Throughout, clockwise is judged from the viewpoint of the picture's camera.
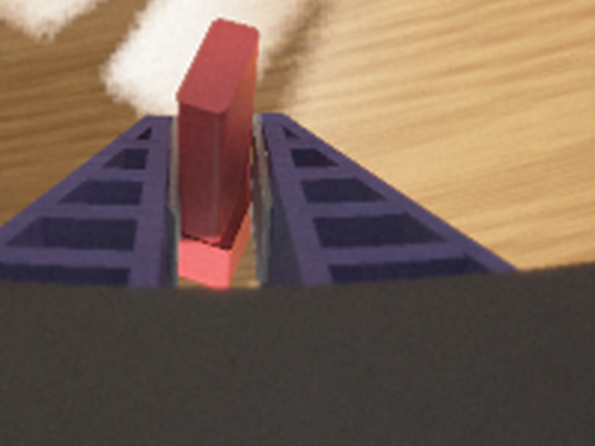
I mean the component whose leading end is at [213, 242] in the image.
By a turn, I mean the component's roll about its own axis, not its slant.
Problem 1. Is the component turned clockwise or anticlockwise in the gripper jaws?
Clockwise
